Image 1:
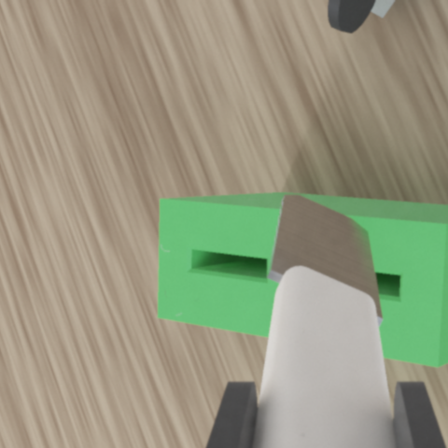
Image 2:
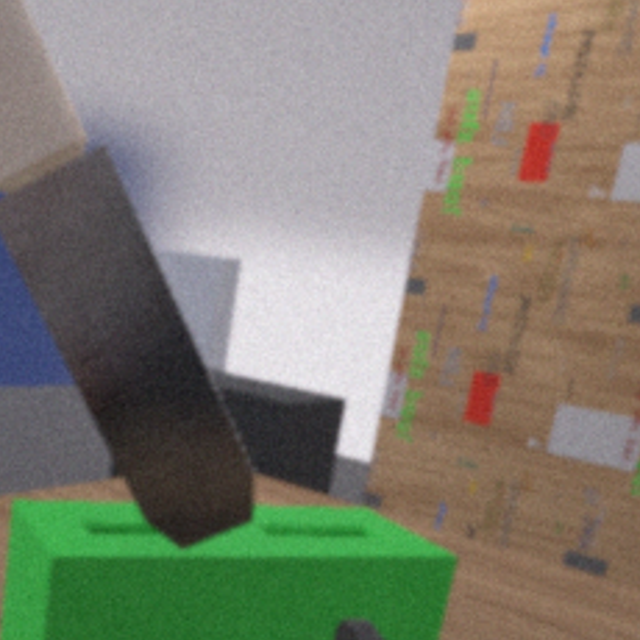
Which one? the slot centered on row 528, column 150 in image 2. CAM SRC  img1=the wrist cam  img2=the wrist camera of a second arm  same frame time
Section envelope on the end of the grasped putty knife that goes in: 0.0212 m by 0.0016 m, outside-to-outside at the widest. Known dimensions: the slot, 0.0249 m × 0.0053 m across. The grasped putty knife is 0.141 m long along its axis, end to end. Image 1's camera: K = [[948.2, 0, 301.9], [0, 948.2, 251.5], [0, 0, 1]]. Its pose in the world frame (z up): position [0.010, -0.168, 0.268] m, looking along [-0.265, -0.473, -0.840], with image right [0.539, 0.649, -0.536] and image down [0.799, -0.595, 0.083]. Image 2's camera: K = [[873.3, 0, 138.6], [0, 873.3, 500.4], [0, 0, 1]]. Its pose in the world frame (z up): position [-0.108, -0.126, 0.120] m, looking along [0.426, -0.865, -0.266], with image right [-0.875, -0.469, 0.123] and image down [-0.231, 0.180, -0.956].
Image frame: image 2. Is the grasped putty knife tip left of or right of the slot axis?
right

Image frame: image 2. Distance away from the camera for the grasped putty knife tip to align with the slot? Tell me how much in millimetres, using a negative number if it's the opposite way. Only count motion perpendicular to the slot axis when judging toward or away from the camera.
13

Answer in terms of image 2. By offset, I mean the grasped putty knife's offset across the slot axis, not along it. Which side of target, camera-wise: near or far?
Near.

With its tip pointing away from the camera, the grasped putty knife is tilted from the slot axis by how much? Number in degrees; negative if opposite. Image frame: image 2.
5

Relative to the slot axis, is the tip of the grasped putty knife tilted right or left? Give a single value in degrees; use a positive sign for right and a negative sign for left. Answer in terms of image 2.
32

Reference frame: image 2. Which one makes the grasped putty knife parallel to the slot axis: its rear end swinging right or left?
right

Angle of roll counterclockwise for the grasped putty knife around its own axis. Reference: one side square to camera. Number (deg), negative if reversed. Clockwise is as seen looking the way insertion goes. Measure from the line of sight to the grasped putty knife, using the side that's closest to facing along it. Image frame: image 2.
-9

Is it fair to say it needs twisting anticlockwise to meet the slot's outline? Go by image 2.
Yes

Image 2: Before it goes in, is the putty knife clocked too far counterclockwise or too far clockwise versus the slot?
clockwise
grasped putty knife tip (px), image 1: (325,208)
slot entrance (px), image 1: (352,280)
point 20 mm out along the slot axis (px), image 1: (308,290)
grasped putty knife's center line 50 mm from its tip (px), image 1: (325,270)
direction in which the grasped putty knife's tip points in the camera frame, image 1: [0.02, -0.28, 0.96]
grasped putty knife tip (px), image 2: (217,535)
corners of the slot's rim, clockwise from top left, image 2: (85,523), (203,525), (214,533), (93,532)
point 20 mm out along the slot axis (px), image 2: (164,428)
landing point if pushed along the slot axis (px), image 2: (213,560)
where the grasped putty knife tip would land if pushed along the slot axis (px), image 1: (335,207)
